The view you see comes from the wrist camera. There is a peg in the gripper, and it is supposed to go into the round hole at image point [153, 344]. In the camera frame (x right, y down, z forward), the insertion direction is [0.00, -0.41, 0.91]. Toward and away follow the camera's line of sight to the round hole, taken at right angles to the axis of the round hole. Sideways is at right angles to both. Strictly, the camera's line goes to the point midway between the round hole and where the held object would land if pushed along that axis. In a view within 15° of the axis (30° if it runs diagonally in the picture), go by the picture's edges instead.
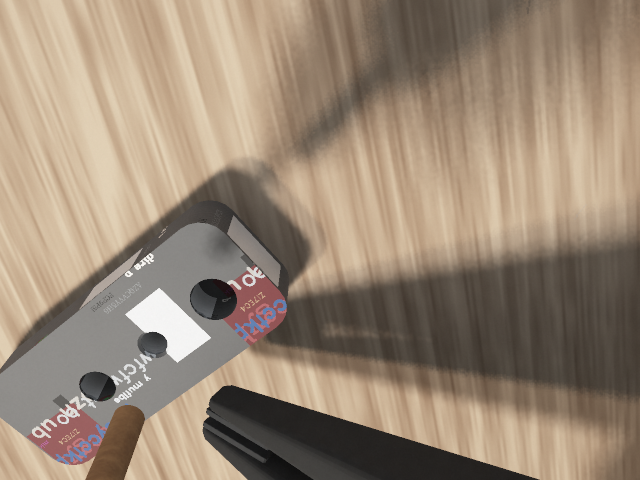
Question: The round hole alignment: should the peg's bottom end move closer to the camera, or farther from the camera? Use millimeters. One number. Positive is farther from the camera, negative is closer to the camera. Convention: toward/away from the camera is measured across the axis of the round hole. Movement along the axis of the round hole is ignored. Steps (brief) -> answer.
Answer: Tip at (129, 415), round hole at (153, 344)
Gap along the axis ≈ 33.7 mm
Pushed straight in, it lands at (168, 321)
Its miss has a component of 27.1 px closer to the camera
Scale that way ≈ 3.52 px/mm
Offset = 27.1 / 3.52 = 7.7 mm
Final answer: +7.7
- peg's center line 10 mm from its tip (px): (115, 452)
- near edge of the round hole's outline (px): (157, 334)
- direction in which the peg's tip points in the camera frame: [-0.03, -0.38, 0.92]
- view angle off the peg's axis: 40°
